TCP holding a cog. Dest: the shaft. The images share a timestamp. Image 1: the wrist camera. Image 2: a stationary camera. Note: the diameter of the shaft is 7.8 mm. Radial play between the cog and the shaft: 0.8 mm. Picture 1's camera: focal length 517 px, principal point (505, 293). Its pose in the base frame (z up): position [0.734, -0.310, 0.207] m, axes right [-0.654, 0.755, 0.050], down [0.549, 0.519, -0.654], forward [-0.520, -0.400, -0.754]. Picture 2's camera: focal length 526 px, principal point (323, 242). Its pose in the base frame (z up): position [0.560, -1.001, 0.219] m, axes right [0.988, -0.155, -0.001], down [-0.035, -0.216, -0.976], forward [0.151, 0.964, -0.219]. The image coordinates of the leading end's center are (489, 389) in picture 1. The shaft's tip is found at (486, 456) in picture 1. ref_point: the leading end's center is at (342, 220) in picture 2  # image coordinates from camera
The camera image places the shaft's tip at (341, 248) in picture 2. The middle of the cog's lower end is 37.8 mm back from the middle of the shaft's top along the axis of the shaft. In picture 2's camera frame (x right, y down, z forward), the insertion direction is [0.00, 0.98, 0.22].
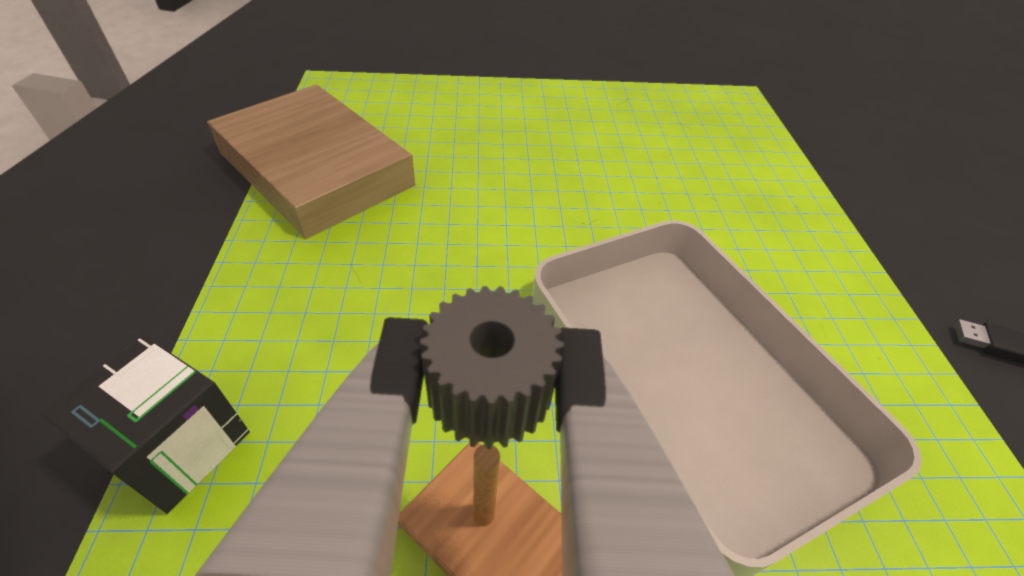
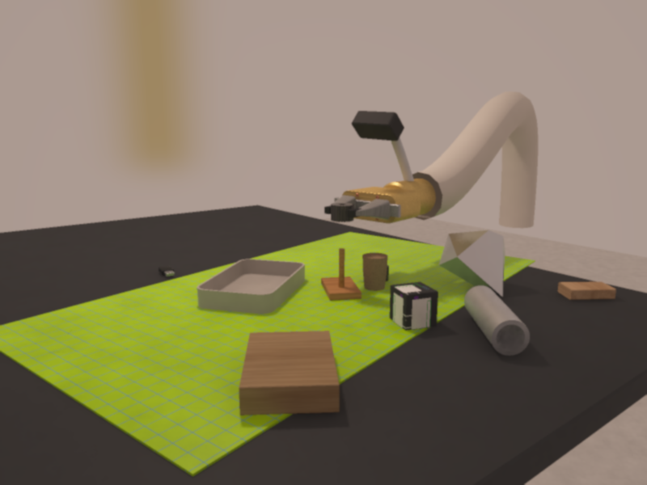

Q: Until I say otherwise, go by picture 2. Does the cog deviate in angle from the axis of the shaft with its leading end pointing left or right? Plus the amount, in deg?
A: 0°
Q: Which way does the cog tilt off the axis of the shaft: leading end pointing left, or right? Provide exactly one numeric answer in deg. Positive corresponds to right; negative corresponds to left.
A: 0
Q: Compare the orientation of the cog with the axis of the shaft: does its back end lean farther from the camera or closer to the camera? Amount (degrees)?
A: 0°
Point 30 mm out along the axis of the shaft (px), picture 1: (489, 405)
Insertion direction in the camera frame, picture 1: [-0.05, 0.65, 0.75]
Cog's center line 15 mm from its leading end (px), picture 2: (342, 208)
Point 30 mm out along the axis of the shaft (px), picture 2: (341, 226)
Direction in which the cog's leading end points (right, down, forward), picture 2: [0.00, 0.98, 0.22]
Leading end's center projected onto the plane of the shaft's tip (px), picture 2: (341, 248)
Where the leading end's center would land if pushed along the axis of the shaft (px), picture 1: (486, 456)
